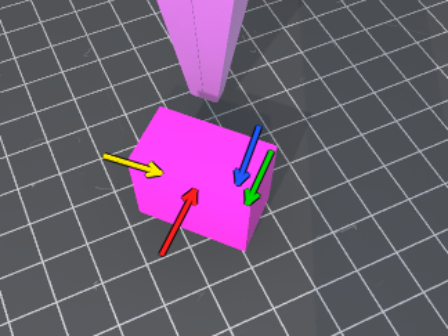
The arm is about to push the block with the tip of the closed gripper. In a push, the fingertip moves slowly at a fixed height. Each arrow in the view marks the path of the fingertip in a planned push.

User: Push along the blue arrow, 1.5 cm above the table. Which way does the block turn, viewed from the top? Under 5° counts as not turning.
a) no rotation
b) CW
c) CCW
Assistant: b

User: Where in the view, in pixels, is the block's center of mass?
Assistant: (203, 181)

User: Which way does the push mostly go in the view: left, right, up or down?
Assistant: down

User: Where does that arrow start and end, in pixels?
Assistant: From (258, 127) to (238, 183)
